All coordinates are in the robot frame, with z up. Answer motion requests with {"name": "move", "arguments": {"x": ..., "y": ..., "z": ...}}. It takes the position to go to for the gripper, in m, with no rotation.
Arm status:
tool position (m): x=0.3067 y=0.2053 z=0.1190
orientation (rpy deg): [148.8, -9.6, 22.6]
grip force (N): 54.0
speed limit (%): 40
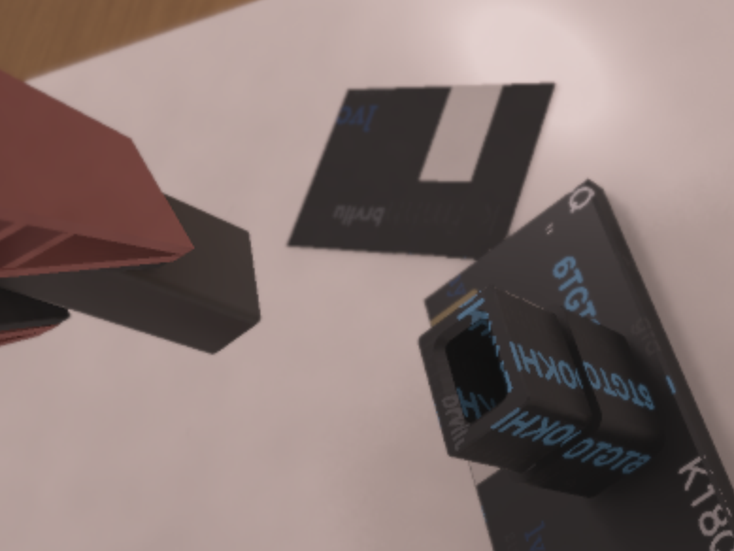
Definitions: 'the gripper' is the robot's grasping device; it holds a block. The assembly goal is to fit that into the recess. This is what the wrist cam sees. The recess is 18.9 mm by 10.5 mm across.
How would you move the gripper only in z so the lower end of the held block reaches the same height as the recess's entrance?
{"name": "move", "arguments": {"x": 0.3067, "y": 0.2053, "z": 0.0713}}

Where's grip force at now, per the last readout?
54.0 N

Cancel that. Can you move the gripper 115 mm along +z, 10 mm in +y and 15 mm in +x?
{"name": "move", "arguments": {"x": 0.3217, "y": 0.2153, "z": 0.2340}}
